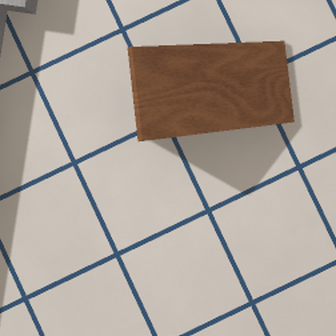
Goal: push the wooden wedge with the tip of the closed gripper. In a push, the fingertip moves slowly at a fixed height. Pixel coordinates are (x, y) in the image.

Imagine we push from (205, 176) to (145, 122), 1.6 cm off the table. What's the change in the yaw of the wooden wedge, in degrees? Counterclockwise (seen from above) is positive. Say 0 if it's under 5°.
-26
